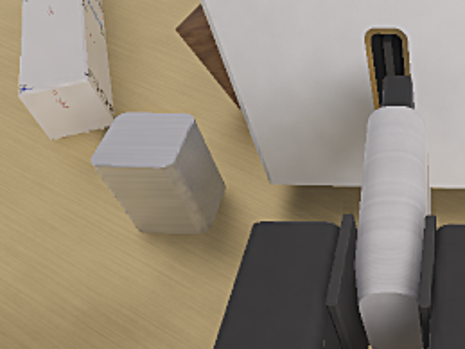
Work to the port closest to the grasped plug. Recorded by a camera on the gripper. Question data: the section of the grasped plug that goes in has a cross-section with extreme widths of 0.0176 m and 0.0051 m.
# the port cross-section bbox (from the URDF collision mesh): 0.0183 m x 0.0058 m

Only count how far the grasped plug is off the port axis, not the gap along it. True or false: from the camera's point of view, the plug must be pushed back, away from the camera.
False
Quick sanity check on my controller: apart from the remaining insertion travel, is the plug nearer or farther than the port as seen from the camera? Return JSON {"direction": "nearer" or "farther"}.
{"direction": "farther"}
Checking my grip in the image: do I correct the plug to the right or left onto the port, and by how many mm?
Left, 3 mm
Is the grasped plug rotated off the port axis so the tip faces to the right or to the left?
Left
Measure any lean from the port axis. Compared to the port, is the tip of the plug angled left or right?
Left.
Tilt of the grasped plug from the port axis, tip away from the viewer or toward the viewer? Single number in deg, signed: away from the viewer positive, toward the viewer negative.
-1.2
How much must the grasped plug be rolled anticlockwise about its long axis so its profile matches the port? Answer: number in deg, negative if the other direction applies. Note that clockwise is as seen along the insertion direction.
-0.3
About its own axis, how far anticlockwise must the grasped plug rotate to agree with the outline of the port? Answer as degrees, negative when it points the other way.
-0.3
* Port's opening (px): x=390, y=79
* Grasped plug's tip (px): x=402, y=115
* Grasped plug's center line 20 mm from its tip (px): x=398, y=192
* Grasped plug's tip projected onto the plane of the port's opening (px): x=405, y=92
